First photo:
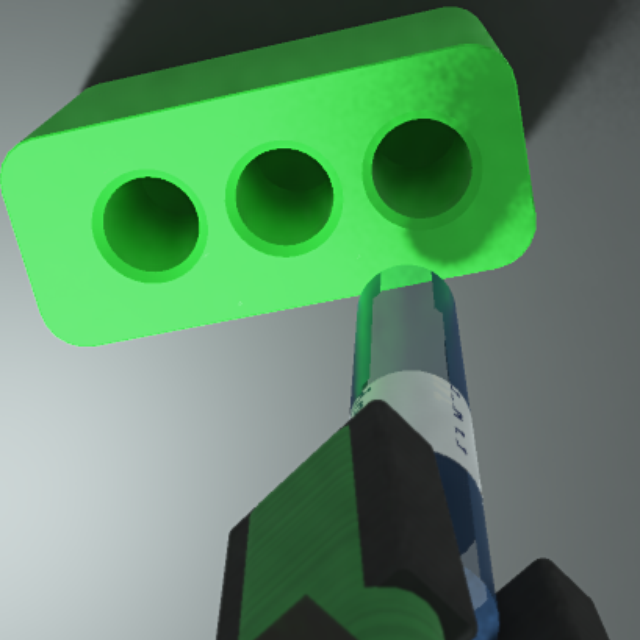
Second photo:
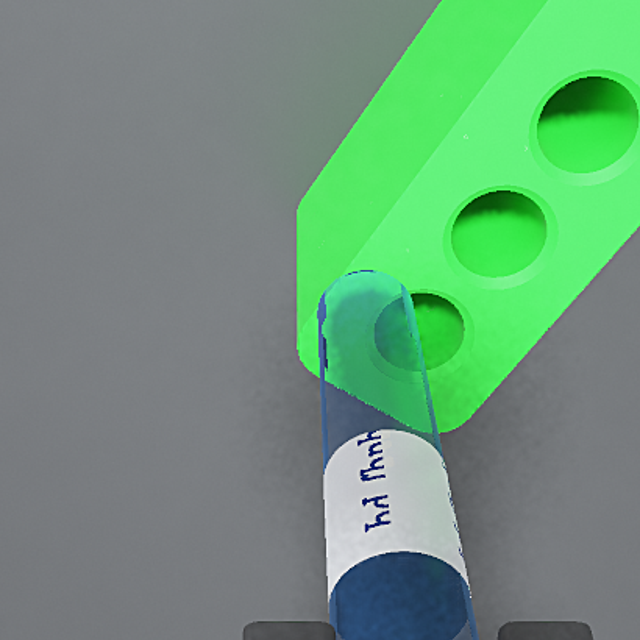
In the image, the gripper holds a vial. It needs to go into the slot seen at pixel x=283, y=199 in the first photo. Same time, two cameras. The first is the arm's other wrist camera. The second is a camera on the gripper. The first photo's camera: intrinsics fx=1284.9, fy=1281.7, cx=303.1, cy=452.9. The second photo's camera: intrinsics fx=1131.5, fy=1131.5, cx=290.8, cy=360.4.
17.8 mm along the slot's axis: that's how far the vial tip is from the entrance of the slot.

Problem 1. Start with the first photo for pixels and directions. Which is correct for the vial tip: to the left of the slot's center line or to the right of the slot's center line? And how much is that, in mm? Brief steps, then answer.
Tip at [406, 310], slot at [283, 199]
Gap along the axis ≈ 17.8 mm
Pushed straight in, it lands at [403, 279]
Its miss has a component of 125.5 px to the right
Scale that way ≈ 5.52 px/mm
Offset = 125.5 / 5.52 = 22.7 mm
=> 22.7 mm right
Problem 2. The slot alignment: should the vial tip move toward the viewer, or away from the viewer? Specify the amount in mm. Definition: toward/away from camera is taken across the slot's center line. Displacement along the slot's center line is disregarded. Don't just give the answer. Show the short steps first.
The first photo: tip at [406, 310], slot at [283, 199]
The second photo: tip at [365, 310], slot at [500, 238]
Let g be the gap along the axis, d the offset away from the first photo's camera, and s the offset to the right in the first photo
s ≈ 22.7 mm
In the first photo it looks 12.5 mm out along the axis: 0.24 g + 0.95 d - 0.19 s = 12.5
In the second photo it looks 3.6 mm out along the axis: 0.46 g - 0.84 d + 0.28 s = 3.6
Solving: g = 18.0 mm, d = 13.1 mm
=> 13.1 mm toward
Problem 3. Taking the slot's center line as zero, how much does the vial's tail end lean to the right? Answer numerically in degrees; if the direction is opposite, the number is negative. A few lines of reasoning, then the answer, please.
Tip at [406, 310]
30 mm back along its center line: [408, 375]
If it were straight, that would be at [411, 373]
The difference has a component of 2.5 px to the left
At about 6.7 px/mm, that's 2.5 / 6.7 = 0.4 mm
Its tail end leans asin(0.4 / 30) = 1° that way, so its tip points to the right
=> -1
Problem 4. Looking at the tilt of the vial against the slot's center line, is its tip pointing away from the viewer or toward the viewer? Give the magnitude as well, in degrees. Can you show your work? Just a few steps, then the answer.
If it were straight, the vial would be seen about 19° from end-on
It's seen about 19° from end-on
Its tail end leans 19 - 19 = 0°
=> 0°
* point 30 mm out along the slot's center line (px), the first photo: [272, 245]
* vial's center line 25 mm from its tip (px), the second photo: [374, 387]
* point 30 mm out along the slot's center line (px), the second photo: [529, 319]
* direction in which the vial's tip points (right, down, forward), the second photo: [0.00, -0.51, 0.86]
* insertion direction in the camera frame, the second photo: [0.00, -0.53, 0.85]
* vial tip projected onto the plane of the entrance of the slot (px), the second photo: [359, 264]
